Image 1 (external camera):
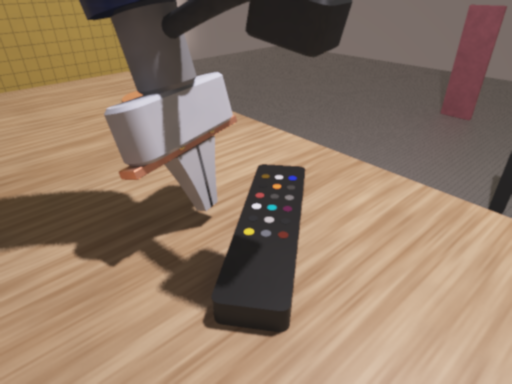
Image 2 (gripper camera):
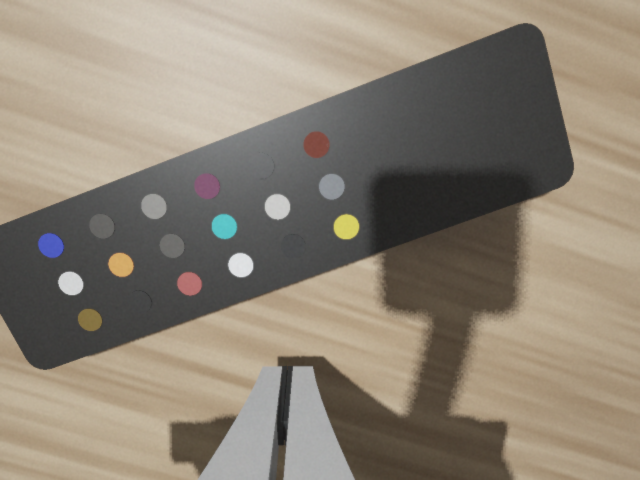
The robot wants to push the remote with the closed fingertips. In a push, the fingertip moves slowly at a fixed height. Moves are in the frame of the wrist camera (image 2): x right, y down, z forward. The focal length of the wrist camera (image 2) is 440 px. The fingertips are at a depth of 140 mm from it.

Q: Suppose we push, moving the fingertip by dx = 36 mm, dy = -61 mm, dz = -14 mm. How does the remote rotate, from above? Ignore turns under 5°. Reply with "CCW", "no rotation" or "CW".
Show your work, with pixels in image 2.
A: The push goes from (288, 376) to (410, 177).
In image 2, it goes mostly up.
The center of mass is at (267, 206).
The push's line passes right of the center of mass.
Pushing up, right of the center of mass, turns it counterclockwise.
Answer: CCW
